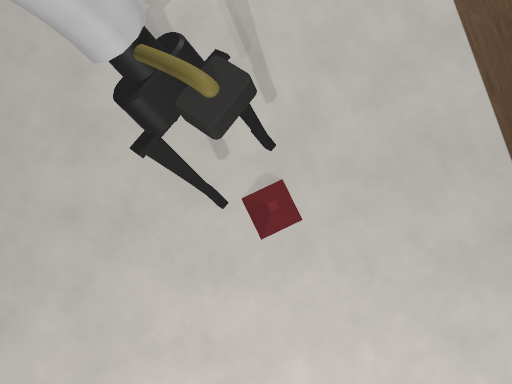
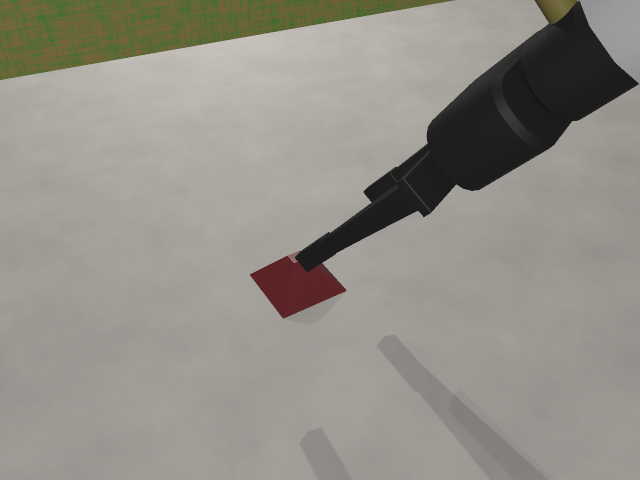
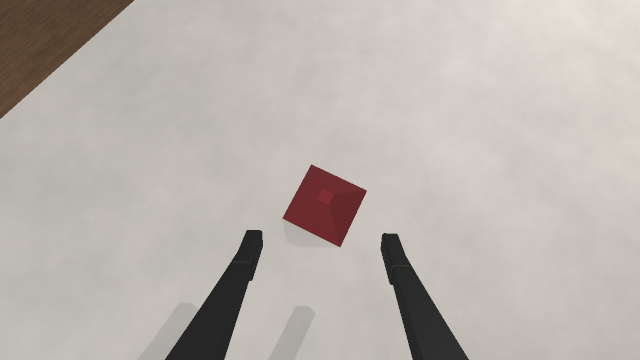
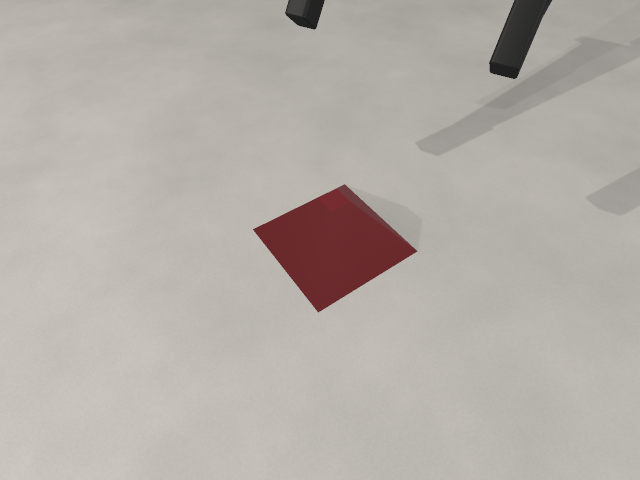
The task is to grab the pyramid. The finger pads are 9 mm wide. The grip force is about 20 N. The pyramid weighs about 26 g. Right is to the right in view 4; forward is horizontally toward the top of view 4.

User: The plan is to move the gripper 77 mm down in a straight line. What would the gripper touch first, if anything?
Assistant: The table
